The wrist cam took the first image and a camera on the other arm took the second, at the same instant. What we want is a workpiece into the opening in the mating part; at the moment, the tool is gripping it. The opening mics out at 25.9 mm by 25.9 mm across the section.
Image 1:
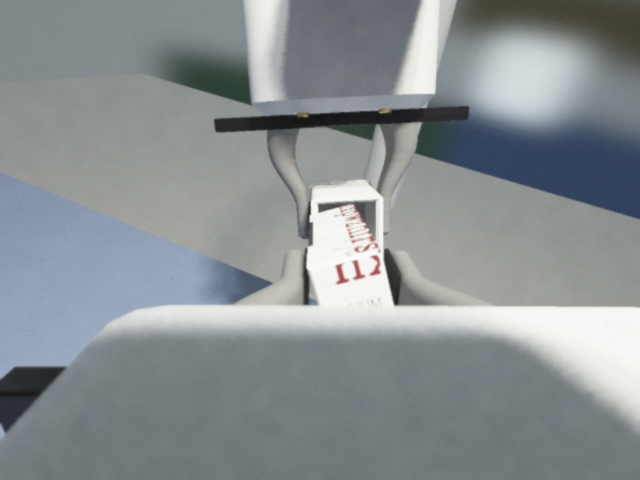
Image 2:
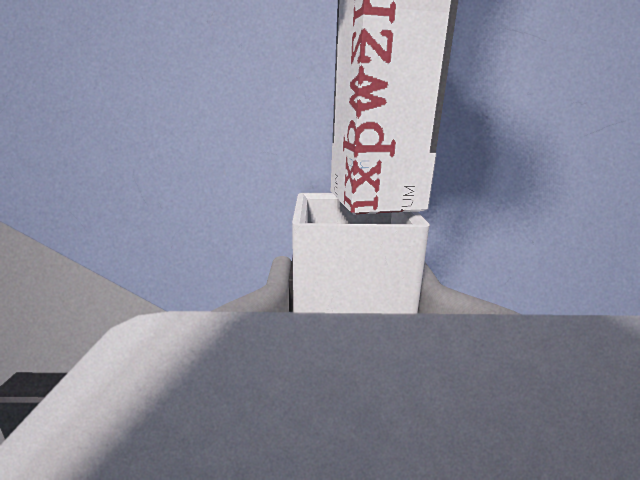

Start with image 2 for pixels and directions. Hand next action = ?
Roll the workpiece 12° clockwise, as seen from its back end. Shift the workpiece 5.2 mm to the left. Then slide it straight in.

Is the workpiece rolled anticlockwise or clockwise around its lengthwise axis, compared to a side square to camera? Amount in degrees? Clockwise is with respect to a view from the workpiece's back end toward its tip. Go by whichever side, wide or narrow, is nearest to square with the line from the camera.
anticlockwise, 22°

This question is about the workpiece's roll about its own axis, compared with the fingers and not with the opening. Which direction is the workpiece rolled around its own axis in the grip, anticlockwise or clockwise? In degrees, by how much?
anticlockwise, 16°
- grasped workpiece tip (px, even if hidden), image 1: (336, 230)
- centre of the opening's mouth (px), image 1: (347, 231)
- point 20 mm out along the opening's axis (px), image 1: (352, 245)
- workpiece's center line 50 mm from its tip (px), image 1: (346, 270)
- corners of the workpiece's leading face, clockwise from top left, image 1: (312, 216), (351, 205), (360, 243), (322, 253)
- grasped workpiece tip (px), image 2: (375, 202)
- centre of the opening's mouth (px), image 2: (354, 207)
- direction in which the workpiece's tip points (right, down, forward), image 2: [-0.02, 0.92, 0.38]
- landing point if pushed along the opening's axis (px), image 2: (374, 209)
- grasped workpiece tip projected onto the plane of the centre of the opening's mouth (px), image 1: (336, 228)

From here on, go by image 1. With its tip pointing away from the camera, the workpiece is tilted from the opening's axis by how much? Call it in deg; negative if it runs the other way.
2

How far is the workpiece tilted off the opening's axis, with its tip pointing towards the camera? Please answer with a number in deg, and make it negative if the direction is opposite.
-2
